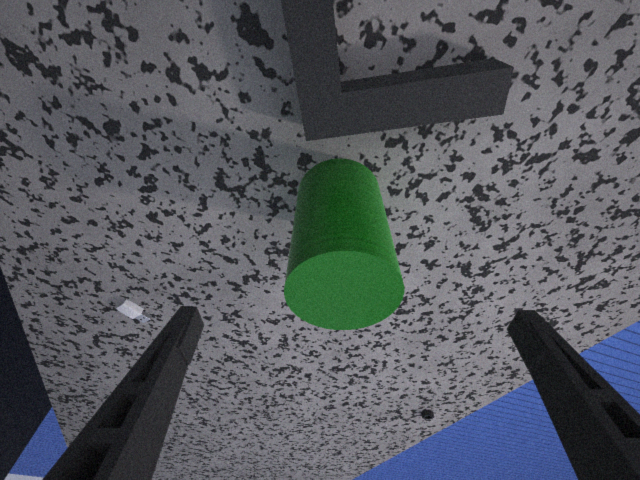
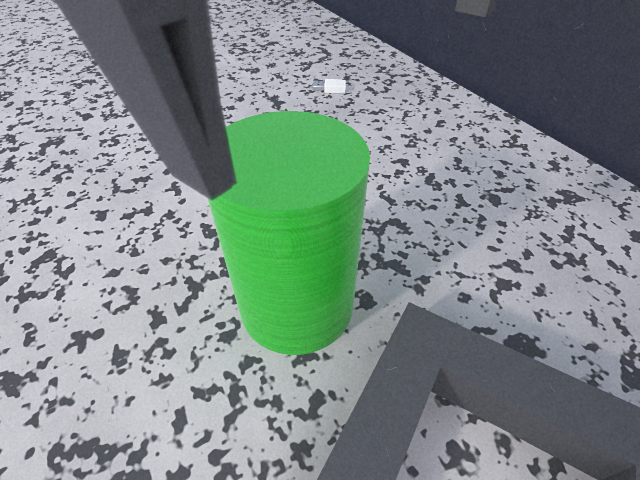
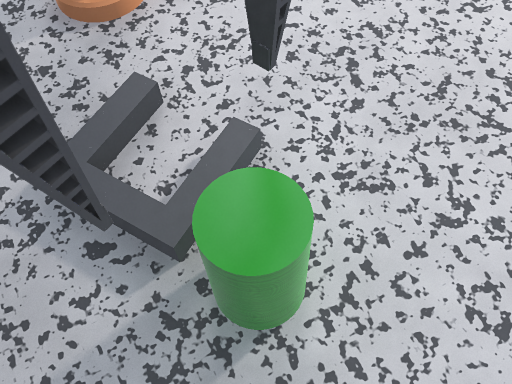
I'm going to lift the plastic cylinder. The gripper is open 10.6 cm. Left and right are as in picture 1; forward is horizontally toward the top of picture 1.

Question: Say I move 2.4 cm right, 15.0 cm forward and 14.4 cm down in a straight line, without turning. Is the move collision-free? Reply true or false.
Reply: false
